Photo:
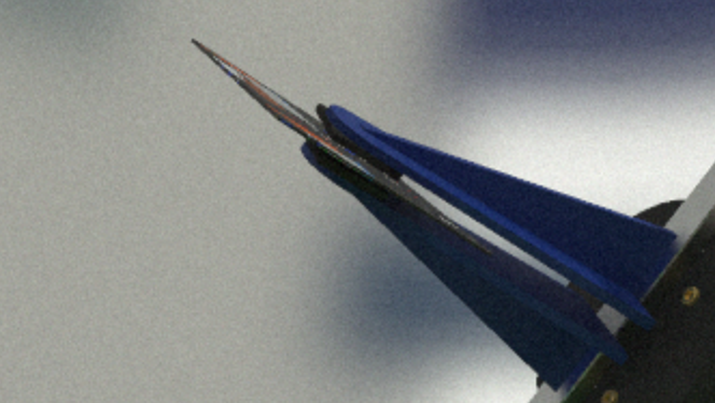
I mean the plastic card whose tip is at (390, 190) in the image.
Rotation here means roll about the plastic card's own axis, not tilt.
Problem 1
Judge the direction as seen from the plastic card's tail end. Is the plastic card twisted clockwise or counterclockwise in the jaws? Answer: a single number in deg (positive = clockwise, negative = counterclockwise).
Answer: -2

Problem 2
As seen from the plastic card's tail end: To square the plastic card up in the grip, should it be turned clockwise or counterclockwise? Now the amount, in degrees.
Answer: 2° clockwise
